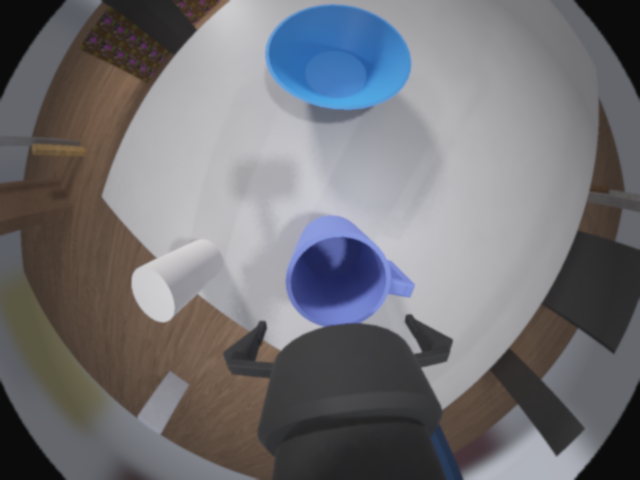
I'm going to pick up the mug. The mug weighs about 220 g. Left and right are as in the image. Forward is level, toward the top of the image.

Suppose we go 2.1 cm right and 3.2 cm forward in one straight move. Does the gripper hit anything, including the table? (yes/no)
no
